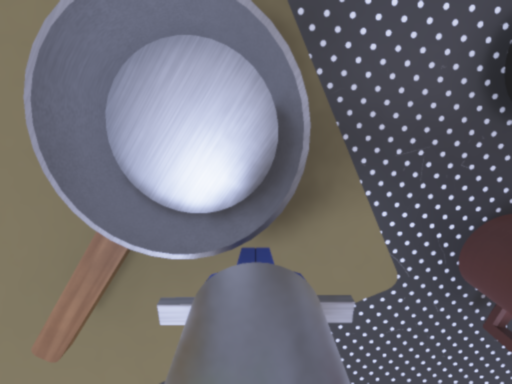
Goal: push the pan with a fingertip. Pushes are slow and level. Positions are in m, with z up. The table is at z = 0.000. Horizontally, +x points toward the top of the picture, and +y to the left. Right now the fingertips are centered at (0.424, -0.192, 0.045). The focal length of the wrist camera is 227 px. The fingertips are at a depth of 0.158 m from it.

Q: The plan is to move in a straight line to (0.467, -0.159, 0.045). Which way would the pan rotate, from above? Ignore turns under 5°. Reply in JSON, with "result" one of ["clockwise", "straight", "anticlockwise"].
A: {"result": "straight"}

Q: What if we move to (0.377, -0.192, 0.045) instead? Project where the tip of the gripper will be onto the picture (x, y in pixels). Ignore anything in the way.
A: (255, 311)
